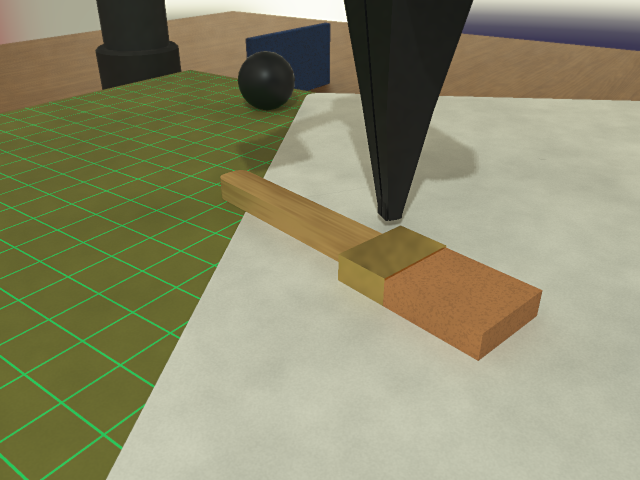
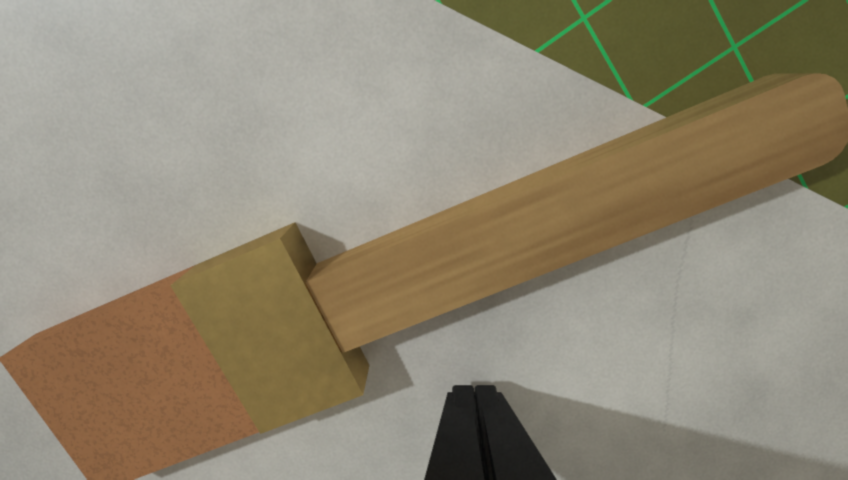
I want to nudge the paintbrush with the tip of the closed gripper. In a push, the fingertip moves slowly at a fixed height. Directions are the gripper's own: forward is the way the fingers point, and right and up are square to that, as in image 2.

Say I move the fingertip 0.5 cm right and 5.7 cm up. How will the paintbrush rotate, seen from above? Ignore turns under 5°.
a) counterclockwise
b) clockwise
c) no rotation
a

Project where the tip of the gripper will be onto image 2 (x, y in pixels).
[501, 160]

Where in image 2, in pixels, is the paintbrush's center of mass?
[344, 301]

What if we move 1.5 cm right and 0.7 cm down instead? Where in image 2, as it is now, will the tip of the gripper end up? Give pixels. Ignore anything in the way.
[533, 428]

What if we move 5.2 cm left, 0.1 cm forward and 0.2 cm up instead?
[255, 389]
